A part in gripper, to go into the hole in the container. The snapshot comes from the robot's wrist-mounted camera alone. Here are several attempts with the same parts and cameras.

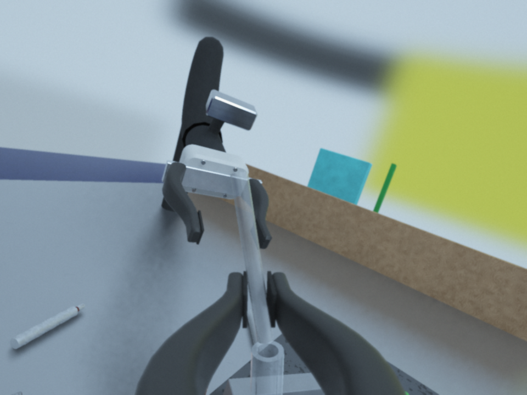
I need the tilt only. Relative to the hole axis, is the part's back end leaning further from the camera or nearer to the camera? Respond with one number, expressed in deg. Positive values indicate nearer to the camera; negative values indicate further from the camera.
1
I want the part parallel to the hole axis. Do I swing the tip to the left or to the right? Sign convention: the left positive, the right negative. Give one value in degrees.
10
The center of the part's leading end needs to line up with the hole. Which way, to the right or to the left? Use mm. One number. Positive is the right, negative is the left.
1.6
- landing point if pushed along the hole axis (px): [264, 359]

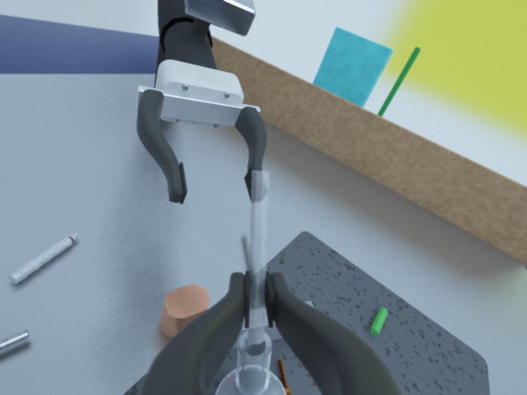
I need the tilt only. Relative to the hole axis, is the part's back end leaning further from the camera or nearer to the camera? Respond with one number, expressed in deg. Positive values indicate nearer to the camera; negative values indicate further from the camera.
-23
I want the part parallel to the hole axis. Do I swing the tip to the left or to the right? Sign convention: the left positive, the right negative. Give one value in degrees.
2
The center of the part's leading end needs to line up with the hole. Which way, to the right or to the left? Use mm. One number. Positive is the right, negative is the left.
-0.2
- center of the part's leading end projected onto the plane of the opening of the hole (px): [255, 344]

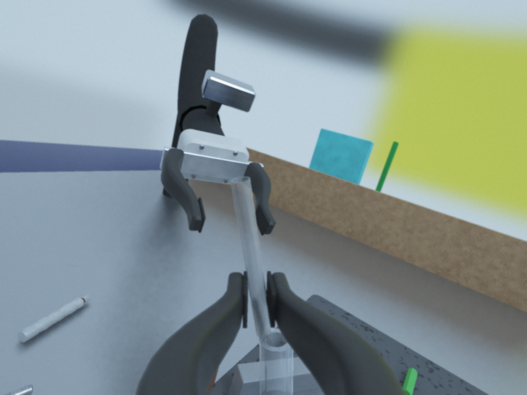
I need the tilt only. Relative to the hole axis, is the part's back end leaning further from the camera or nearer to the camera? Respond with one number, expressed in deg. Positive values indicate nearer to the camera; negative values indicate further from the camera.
11
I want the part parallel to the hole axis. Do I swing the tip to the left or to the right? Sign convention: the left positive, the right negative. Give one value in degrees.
6
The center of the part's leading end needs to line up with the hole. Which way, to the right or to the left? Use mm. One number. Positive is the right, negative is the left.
6.1
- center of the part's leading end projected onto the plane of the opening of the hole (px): [264, 335]
